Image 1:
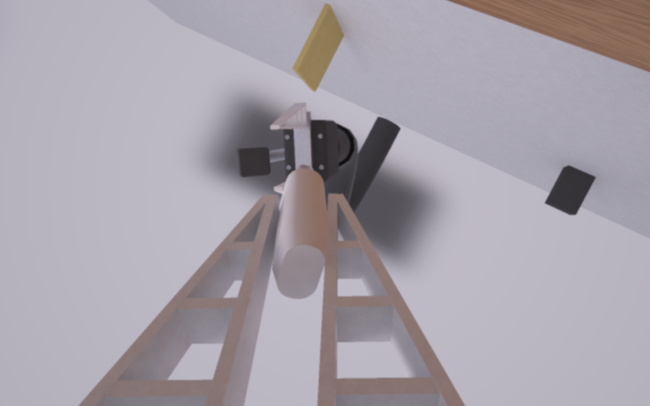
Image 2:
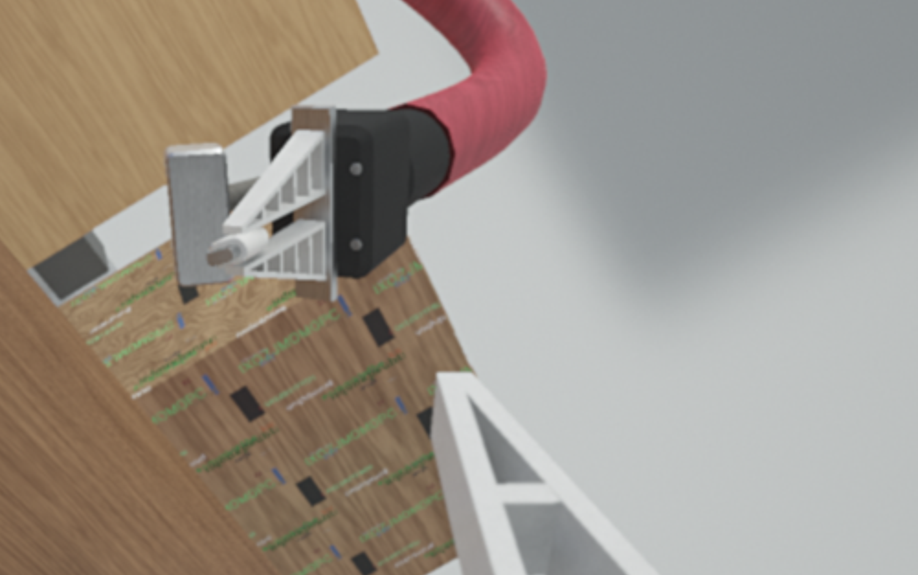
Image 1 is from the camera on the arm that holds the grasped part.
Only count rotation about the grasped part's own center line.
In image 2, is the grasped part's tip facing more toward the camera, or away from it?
Toward
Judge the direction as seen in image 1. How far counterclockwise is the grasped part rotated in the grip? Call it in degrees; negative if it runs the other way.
-18
